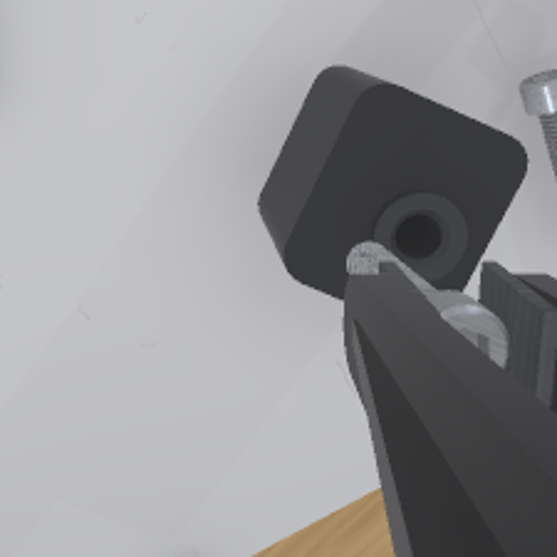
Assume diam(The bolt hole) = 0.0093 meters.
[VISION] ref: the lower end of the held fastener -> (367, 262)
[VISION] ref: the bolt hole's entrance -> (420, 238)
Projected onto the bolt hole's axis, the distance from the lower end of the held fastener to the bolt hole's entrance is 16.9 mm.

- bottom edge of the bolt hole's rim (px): (419, 261)
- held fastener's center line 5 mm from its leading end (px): (375, 269)
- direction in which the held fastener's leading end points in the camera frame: [-0.04, -0.18, 0.98]
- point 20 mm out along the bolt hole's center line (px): (454, 269)
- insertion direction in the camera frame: [0.00, -0.22, 0.98]
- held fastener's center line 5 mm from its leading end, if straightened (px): (374, 270)
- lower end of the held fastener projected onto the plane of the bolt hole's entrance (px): (347, 236)
